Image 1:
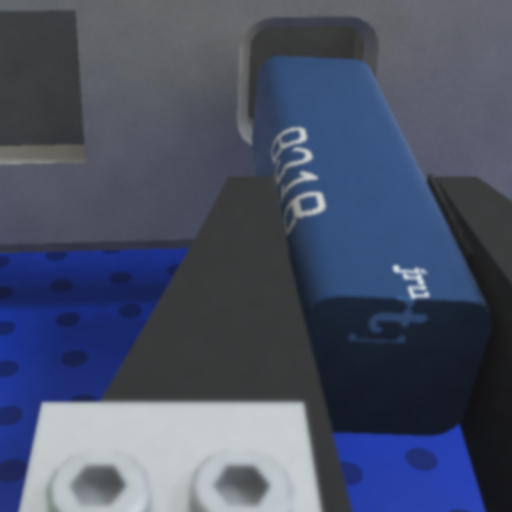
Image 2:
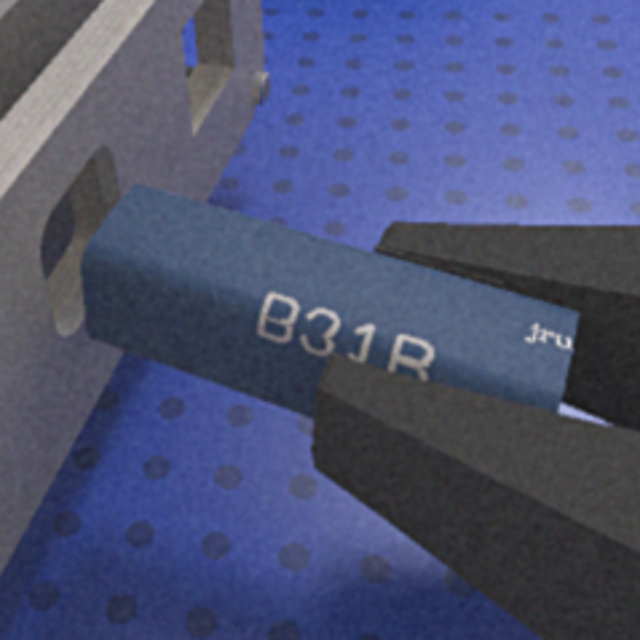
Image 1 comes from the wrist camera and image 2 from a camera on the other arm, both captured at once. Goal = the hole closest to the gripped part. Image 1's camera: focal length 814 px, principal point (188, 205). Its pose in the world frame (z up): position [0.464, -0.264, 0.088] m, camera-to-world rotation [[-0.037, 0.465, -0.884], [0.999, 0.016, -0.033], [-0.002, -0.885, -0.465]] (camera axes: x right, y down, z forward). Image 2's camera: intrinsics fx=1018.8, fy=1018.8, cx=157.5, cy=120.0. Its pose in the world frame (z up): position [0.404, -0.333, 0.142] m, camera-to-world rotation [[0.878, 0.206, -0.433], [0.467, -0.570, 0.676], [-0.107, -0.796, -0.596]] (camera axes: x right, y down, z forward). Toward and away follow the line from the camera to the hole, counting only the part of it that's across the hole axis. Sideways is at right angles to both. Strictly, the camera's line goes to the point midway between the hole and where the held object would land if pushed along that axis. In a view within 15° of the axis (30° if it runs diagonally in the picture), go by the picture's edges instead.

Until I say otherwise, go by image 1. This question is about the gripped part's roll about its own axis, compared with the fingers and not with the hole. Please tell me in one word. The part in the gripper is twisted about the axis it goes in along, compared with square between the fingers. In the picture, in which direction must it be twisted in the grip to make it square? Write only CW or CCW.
CCW

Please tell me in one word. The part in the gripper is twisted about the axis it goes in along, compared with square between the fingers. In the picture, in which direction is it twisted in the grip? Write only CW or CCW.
CW

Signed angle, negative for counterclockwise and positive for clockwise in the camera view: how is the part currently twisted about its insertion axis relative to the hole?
2.9°

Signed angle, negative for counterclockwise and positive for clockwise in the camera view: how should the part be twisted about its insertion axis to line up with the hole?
-2.9°

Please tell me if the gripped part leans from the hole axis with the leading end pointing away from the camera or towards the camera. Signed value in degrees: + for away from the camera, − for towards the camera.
-2.1

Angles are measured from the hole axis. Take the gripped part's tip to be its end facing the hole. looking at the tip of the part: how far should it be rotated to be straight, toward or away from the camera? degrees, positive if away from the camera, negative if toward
+2.1°

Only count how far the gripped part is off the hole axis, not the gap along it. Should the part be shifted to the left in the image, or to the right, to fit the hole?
It should be shifted to the right.

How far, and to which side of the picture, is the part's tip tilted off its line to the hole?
4.4° to the right

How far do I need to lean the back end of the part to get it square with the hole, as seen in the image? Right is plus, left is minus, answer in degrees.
4.4°

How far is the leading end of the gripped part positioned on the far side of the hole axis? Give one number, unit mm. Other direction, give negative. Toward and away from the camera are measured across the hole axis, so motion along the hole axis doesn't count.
2.5

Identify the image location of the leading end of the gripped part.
(310, 110)

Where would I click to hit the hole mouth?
(306, 85)

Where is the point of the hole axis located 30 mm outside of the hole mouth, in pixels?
(347, 161)

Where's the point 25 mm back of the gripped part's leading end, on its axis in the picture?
(333, 188)

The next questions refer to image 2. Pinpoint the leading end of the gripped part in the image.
(114, 260)

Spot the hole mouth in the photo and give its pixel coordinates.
(86, 240)

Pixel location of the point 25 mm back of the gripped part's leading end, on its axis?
(279, 314)

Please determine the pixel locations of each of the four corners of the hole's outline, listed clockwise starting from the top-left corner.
(105, 149), (122, 243), (67, 332), (44, 236)

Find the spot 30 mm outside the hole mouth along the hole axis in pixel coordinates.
(289, 285)

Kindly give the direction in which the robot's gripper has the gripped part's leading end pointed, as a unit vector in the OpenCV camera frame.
[-0.90, -0.24, 0.37]

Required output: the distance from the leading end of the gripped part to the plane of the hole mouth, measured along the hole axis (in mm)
4.0

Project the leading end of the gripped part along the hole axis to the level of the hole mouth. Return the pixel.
(89, 254)

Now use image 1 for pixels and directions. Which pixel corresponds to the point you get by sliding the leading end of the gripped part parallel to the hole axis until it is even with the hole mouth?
(305, 101)

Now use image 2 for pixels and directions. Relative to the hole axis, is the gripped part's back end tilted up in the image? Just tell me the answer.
no

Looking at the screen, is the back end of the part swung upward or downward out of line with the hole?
downward
